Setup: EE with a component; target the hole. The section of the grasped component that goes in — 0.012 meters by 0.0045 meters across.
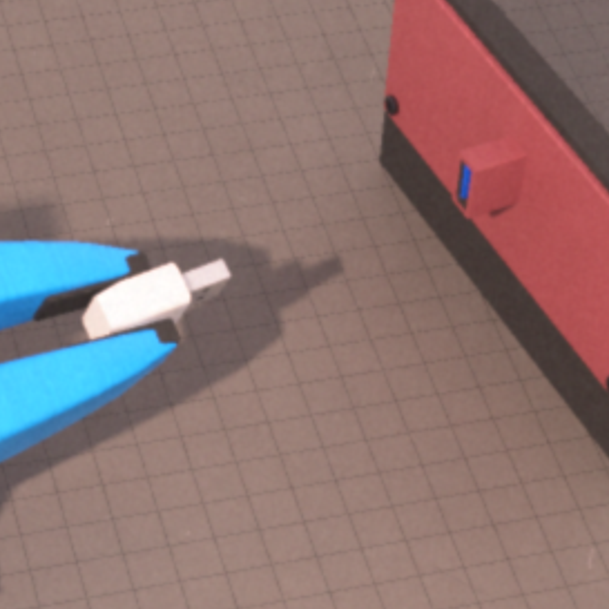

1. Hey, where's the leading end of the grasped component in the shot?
x=220, y=277
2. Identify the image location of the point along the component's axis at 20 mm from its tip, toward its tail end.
x=143, y=306
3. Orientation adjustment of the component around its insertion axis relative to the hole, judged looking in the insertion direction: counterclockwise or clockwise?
counterclockwise
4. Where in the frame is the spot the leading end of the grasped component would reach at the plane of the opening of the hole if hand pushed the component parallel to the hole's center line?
x=473, y=198
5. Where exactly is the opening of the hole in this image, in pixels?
x=463, y=185
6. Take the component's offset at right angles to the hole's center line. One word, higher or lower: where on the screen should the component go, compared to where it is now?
higher
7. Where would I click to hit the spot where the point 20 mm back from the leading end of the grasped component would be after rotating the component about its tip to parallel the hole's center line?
x=140, y=302
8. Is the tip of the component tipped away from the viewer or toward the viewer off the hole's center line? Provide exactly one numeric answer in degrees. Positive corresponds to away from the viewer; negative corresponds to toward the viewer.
2.8
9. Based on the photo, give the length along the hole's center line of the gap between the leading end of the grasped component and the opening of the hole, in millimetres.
66.4
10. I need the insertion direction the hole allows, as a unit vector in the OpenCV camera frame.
[0.88, -0.31, 0.35]
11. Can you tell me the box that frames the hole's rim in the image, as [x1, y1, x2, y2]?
[455, 158, 471, 211]
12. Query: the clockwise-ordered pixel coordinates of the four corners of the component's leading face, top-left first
x=223, y=258, x=231, y=276, x=218, y=295, x=209, y=278
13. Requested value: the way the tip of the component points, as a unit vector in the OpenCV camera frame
[0.85, -0.36, 0.39]
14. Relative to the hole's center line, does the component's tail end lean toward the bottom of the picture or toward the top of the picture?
Down
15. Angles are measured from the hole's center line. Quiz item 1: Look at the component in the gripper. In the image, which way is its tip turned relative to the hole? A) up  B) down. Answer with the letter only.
A
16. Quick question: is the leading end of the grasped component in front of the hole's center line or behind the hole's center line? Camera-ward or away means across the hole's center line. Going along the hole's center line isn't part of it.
In front
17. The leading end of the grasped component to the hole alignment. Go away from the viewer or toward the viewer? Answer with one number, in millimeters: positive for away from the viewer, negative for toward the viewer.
3.1
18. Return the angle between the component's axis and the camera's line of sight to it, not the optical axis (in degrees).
67.9
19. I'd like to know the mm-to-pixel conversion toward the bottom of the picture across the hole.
4.2
